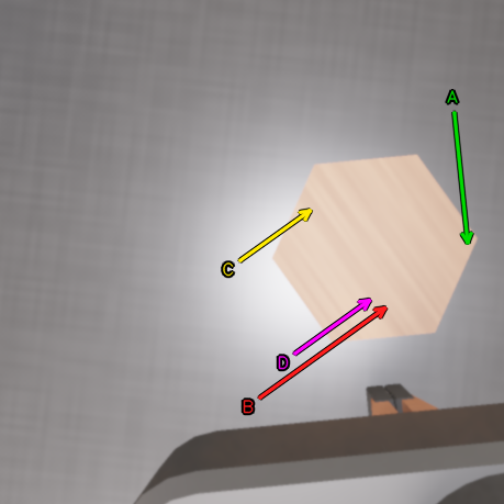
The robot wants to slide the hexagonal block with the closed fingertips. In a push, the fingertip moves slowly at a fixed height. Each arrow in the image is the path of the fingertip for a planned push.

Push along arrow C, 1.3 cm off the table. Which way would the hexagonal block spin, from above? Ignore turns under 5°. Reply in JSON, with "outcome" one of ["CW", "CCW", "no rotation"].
{"outcome": "CW"}
